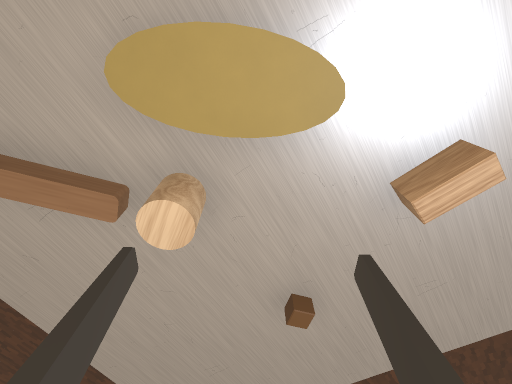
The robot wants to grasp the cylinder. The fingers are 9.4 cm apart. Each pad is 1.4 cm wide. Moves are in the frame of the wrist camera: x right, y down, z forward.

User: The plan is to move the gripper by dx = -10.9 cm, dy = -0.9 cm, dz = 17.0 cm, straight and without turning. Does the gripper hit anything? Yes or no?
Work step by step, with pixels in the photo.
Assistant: Path of the gripper's tip: [247, 261] to [147, 211]
Height above the table: 14.7 cm to -1.1 cm
After 15.9 cm, a finger hits the hammer at [103, 220].
Answer: Yes
